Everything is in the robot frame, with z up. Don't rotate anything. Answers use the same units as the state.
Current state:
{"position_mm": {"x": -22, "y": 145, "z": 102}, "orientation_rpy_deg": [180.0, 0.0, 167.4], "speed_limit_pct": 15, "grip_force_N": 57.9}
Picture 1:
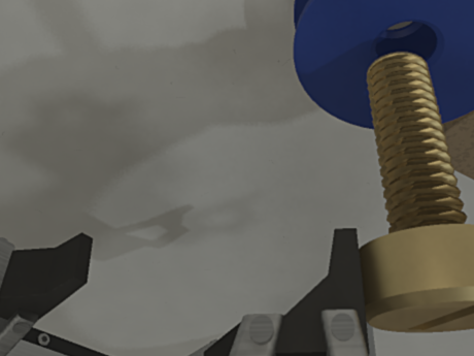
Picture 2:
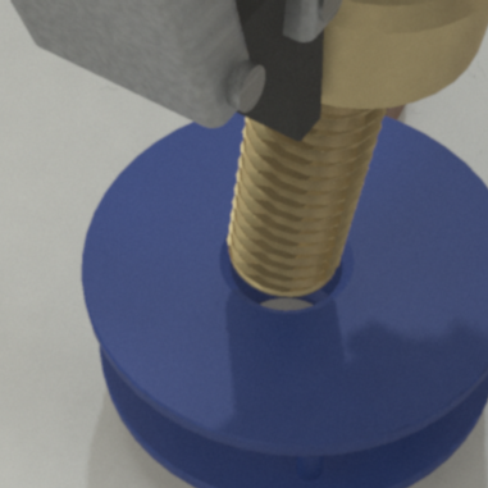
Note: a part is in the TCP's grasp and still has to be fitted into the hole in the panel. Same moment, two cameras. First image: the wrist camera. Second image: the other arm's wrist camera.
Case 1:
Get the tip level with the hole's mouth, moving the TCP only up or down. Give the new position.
{"x": -22, "y": 145, "z": 94}
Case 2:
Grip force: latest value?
57.9 N
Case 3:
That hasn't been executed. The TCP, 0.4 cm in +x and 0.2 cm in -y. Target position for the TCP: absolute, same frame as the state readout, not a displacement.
{"x": -18, "y": 143, "z": 102}
